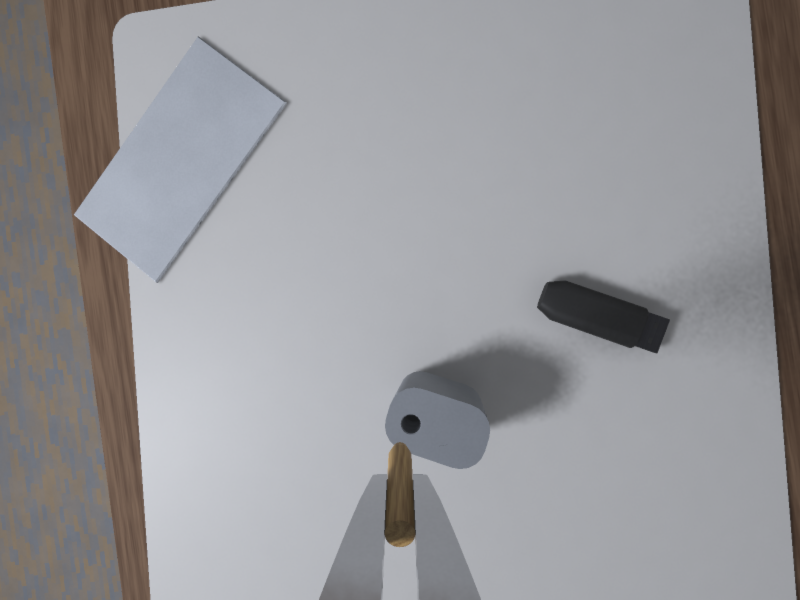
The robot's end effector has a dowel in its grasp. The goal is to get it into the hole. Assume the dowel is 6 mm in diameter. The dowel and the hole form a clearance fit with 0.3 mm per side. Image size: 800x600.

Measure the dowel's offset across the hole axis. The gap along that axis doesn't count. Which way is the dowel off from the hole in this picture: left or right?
left

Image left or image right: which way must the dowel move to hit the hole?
Image right

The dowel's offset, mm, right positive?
-1.1 mm

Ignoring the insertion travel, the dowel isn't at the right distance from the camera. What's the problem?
It's too close to the camera.

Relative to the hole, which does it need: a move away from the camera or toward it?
away

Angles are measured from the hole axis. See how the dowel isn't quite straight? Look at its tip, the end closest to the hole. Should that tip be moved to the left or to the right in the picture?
Right

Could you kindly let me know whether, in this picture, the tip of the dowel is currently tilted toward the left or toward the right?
The tip is tilted toward the left.

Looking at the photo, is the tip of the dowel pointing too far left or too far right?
It's pointing too far left.

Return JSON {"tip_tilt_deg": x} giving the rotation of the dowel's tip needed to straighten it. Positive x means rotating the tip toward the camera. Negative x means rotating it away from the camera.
{"tip_tilt_deg": -9}

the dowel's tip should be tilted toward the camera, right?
no

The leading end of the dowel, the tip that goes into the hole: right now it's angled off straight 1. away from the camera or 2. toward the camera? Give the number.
2
